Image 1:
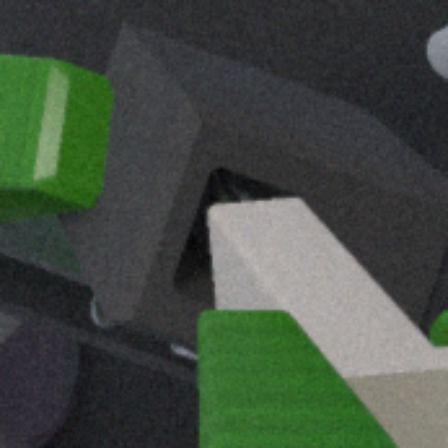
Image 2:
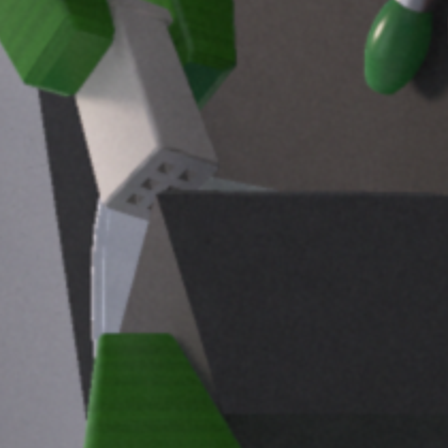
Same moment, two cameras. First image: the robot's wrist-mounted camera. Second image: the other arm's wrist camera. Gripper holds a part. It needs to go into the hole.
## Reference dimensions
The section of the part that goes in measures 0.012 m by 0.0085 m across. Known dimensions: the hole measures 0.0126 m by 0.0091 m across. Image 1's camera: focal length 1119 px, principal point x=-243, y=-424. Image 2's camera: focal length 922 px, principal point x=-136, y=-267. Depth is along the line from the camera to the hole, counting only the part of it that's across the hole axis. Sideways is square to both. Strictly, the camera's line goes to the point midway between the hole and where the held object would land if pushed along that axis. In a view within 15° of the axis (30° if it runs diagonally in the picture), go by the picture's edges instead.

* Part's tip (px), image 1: x=260, y=269
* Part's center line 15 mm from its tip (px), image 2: x=127, y=80
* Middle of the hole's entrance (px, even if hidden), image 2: x=213, y=253
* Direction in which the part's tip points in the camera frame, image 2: [0.01, 0.48, -0.88]
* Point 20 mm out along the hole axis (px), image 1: x=345, y=391
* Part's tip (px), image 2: x=161, y=187
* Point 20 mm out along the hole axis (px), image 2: x=158, y=94

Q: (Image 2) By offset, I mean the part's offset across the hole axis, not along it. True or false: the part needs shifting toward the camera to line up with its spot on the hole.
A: True

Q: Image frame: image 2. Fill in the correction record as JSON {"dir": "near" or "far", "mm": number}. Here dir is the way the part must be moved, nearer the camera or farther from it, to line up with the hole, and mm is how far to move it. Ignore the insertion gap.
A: {"dir": "near", "mm": 1}
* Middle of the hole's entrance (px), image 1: x=236, y=243
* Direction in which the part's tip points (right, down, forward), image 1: [0.00, 0.02, 1.00]
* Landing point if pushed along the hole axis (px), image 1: x=218, y=213
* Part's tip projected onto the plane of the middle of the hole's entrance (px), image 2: x=185, y=265

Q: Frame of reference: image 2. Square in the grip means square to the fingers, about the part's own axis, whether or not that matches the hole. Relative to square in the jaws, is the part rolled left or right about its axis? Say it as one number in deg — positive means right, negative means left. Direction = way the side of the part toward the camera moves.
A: +5
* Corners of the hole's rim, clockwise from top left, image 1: x=212, y=163, x=303, y=196, x=259, y=323, x=169, y=290

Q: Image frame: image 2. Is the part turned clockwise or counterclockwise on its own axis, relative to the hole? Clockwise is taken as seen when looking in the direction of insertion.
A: Counterclockwise
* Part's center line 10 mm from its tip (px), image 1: x=317, y=344
